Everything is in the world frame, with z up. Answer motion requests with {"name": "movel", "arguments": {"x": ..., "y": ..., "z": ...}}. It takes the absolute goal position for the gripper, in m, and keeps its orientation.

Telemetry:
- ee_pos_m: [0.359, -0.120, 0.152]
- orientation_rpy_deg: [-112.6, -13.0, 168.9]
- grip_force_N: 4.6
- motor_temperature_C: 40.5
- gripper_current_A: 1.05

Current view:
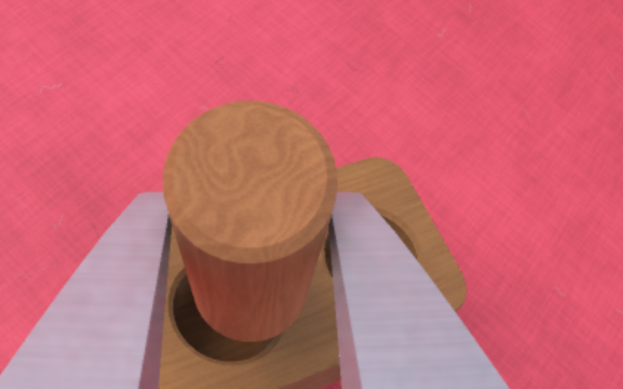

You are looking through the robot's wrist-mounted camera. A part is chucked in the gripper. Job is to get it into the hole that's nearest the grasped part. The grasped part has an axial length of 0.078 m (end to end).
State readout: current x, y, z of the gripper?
[0.359, -0.120, 0.152]
